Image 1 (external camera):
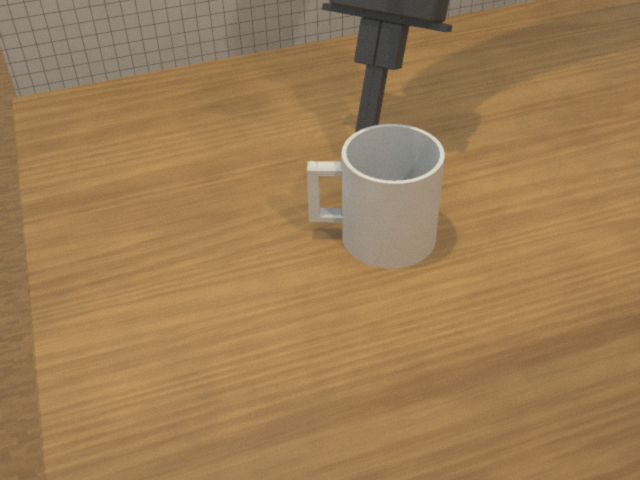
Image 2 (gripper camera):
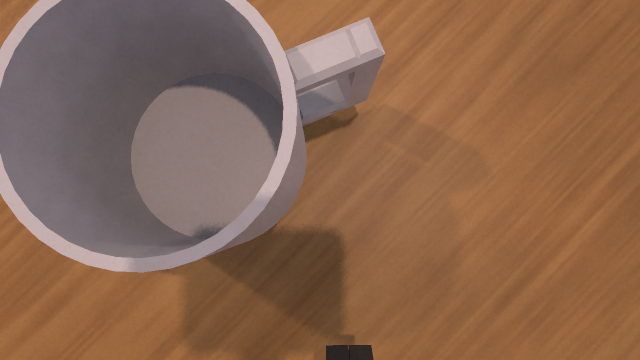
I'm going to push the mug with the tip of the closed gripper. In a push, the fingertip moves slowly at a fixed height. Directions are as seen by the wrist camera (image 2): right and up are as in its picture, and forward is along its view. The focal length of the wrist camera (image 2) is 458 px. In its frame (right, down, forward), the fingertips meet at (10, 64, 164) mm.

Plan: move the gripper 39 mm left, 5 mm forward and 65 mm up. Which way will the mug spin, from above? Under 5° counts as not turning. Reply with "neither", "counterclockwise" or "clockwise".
neither

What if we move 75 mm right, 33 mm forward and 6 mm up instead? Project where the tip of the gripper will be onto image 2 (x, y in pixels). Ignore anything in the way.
(517, 315)

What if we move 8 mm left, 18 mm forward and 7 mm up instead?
(325, 323)
